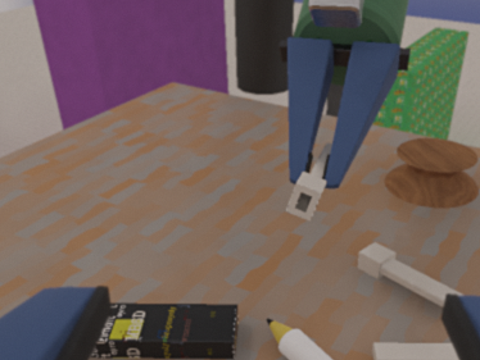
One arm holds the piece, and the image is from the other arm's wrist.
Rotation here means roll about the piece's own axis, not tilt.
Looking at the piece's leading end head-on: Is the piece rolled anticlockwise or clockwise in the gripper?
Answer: clockwise
